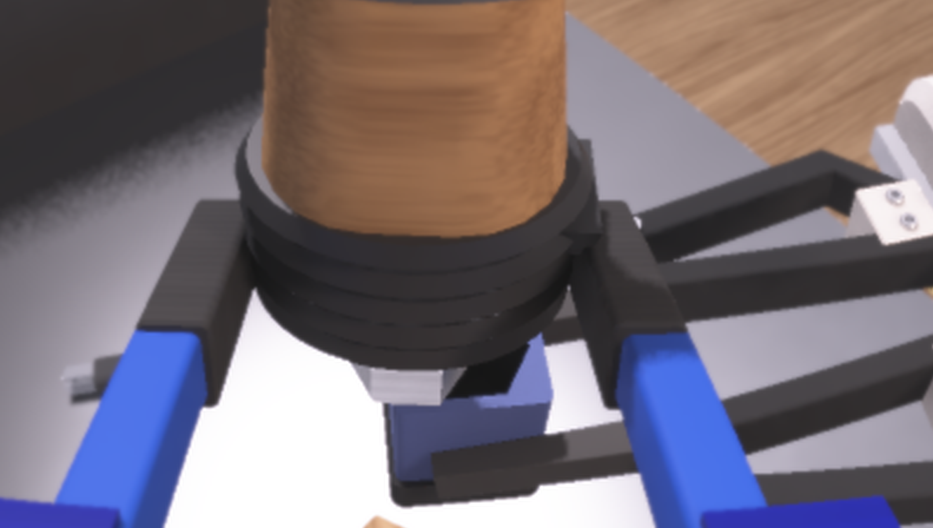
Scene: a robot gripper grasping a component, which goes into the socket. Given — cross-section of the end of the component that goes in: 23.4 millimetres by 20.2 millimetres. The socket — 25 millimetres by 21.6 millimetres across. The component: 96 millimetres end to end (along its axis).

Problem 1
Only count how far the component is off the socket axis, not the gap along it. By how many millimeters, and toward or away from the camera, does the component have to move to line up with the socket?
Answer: 10.1 mm away from the camera.
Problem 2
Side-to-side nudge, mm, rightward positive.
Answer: 10.9 mm
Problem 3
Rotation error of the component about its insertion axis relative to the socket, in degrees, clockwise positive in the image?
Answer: +7
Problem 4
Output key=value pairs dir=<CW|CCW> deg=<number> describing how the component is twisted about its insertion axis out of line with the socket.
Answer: dir=CW deg=7
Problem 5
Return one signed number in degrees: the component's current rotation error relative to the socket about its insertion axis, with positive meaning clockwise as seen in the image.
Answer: 7
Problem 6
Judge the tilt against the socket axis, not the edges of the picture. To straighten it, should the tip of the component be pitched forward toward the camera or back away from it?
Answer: The tip should be pitched forward toward the camera.
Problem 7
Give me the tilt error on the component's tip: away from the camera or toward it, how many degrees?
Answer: Away from the camera, 2°
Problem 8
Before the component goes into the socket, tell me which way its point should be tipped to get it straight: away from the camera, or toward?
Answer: Toward
